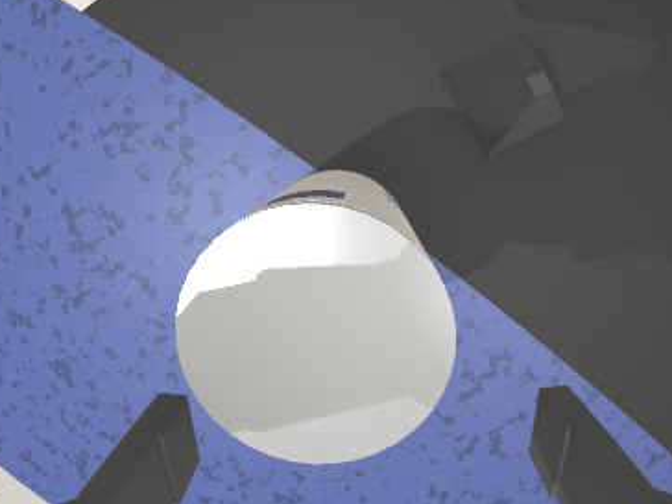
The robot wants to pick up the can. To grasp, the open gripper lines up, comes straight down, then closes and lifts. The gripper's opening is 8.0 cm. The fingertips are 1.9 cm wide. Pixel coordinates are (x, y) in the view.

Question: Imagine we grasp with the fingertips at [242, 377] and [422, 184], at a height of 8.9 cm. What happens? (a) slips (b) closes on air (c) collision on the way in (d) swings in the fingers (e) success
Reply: e
